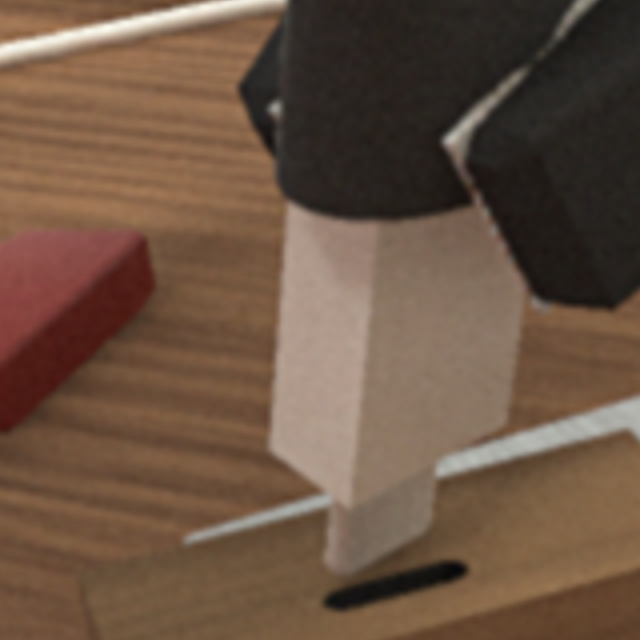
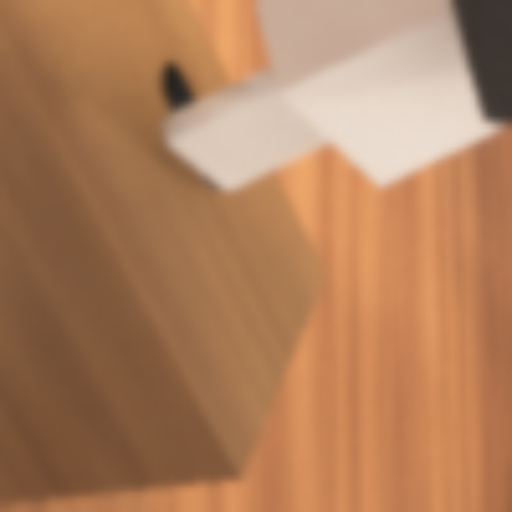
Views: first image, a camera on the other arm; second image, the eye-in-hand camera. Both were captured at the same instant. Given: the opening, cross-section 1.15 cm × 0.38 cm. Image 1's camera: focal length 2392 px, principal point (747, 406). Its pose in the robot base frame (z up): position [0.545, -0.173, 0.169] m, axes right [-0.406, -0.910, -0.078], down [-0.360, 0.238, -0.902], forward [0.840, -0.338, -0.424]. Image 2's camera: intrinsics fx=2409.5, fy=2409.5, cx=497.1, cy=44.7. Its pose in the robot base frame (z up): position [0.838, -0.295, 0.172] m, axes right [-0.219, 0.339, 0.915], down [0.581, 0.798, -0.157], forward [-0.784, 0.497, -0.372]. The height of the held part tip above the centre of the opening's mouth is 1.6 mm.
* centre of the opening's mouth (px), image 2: (194, 126)
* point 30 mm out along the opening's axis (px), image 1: (336, 215)
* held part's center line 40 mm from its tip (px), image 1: (428, 95)
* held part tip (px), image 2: (195, 156)
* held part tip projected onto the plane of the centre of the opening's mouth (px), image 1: (381, 563)
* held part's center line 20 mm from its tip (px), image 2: (431, 40)

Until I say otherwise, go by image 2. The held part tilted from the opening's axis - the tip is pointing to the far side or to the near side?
near side
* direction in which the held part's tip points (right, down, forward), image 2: [-0.88, 0.43, 0.20]

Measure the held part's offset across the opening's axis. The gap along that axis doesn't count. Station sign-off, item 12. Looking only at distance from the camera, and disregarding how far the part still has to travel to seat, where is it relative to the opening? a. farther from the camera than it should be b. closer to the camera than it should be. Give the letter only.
b

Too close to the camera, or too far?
Too close.

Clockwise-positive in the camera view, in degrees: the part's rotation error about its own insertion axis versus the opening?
-27°

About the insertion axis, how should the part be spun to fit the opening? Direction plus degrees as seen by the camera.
CW 27°
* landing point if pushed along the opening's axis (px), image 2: (177, 159)
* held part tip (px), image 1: (378, 544)
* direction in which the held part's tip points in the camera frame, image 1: [-0.17, 0.79, 0.59]
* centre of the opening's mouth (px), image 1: (396, 585)

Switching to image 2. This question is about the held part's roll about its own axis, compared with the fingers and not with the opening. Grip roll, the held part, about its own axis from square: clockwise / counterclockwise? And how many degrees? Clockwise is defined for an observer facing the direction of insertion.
0°
